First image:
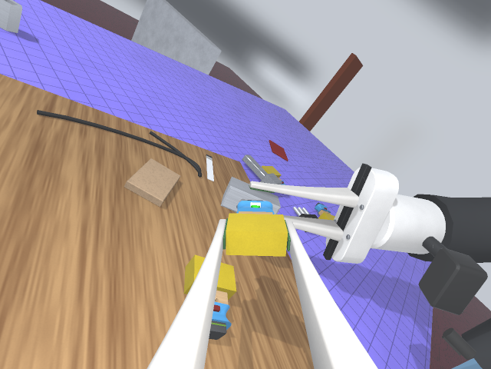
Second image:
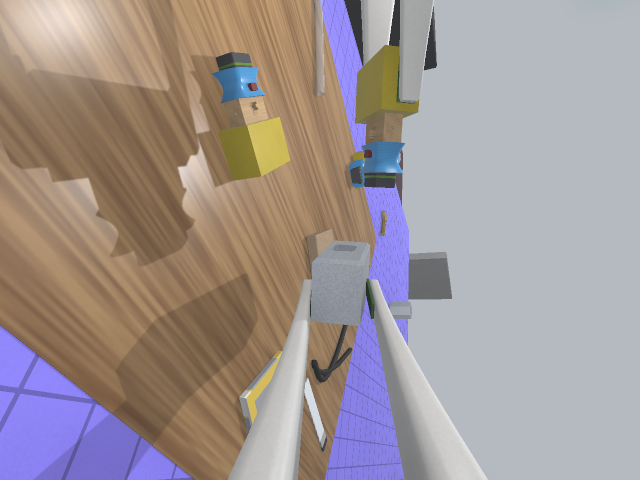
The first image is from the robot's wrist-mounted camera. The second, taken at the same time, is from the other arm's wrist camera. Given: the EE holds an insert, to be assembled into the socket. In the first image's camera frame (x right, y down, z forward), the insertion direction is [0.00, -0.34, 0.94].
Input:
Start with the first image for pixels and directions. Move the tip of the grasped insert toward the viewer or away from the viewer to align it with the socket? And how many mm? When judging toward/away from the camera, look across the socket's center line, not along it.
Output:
away, 13.0 mm

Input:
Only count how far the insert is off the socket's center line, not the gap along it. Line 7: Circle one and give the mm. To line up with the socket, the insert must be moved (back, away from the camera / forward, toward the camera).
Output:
Back, away from the camera, 13.0 mm

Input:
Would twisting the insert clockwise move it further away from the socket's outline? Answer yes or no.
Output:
No

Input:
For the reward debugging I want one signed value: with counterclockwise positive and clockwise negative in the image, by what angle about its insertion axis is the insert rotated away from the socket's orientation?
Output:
23°

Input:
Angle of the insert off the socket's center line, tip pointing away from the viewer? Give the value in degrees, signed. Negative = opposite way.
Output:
0
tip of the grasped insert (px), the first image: (254, 206)
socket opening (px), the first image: (247, 206)
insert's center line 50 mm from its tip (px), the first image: (256, 242)
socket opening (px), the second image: (344, 247)
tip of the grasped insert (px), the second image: (379, 187)
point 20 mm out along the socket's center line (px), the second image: (346, 204)
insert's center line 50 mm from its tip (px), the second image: (386, 65)
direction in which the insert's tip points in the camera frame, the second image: [-0.03, 0.98, 0.17]
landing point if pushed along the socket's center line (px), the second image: (375, 250)
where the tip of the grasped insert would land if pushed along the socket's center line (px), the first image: (254, 192)
